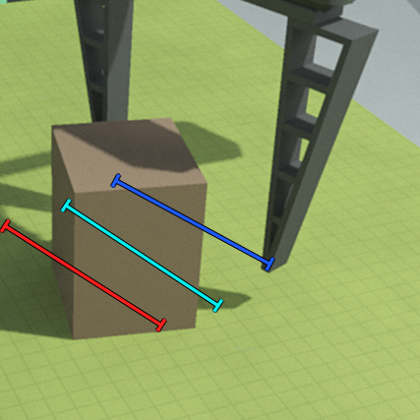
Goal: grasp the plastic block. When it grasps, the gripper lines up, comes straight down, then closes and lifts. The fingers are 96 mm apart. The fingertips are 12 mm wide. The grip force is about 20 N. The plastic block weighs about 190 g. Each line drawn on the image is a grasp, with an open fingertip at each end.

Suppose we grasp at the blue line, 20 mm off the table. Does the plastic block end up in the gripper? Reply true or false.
false
